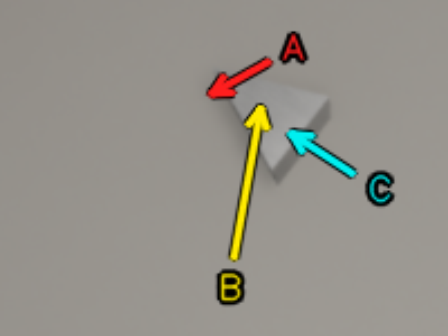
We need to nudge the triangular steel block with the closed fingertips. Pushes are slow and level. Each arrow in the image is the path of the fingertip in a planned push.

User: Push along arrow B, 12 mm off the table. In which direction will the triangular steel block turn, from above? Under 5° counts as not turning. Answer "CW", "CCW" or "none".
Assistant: CW
